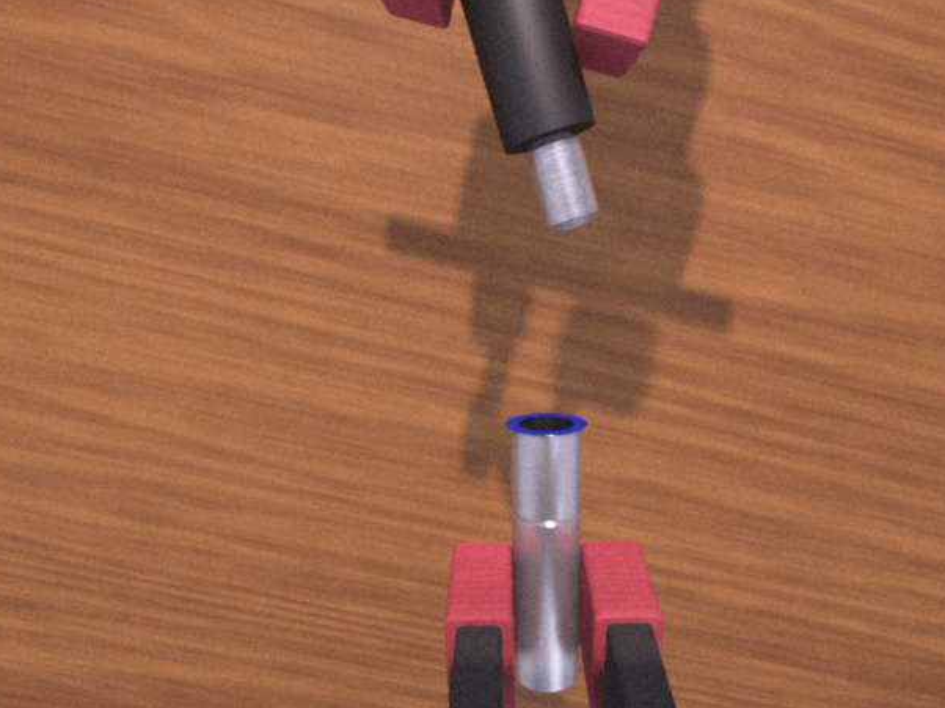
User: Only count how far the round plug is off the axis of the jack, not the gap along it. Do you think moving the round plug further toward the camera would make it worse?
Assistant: No
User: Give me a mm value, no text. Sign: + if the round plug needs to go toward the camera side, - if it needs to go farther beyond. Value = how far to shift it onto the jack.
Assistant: 3.4
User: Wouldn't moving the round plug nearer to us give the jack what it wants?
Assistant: Yes
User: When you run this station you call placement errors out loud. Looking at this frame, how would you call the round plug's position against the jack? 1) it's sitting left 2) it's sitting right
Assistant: 2
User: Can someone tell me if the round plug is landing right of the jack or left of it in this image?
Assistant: It's landing right of it.
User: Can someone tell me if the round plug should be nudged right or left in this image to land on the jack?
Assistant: It should be nudged left.
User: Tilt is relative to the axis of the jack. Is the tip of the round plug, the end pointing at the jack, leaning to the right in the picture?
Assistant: Yes
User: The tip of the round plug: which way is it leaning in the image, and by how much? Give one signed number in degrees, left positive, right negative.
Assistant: -16°
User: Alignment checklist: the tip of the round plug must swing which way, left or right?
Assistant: left
